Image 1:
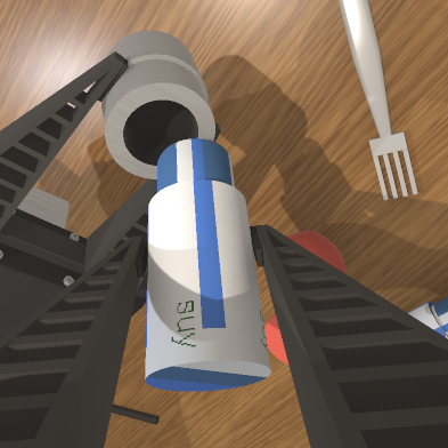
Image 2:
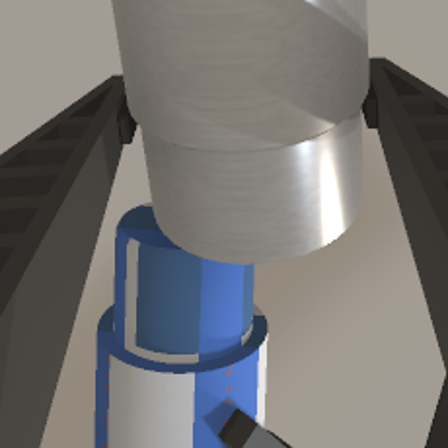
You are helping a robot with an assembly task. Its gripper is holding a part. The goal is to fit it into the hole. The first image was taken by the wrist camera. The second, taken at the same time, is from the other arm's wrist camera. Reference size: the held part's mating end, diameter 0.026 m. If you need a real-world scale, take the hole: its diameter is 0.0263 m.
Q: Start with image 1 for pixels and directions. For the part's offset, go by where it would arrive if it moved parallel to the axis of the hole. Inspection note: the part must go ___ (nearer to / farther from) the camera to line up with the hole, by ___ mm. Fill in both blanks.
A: Nearer to, 11 mm

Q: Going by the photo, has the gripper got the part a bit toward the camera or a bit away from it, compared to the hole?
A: A bit away from the camera, 11 mm.

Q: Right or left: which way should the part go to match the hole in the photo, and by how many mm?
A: Left, 9 mm

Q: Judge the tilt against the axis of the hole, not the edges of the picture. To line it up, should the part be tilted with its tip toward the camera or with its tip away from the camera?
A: Tilt it 15.8° with its tip away from the camera.

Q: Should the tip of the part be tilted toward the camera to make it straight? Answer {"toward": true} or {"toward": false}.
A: {"toward": false}

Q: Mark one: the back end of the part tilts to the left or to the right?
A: left

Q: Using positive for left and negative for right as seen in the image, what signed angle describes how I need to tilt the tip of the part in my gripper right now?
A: 8.7°
